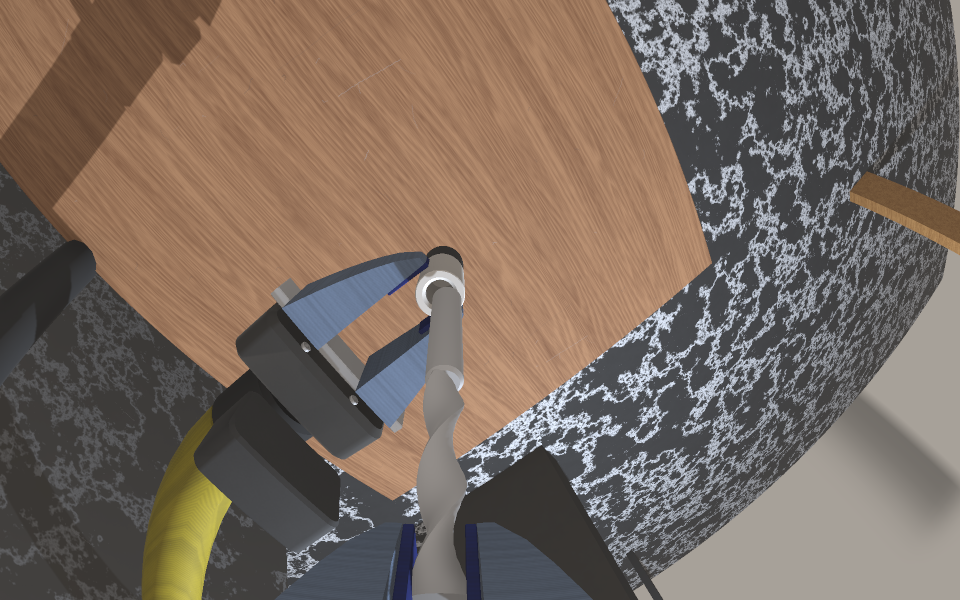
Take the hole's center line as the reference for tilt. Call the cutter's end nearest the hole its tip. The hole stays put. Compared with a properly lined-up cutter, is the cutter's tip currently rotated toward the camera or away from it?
The tip is rotated 9° toward the camera.

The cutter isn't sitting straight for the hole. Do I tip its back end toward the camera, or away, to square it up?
Toward

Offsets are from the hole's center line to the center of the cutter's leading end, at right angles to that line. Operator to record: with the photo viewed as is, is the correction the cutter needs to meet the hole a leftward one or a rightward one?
Leftward
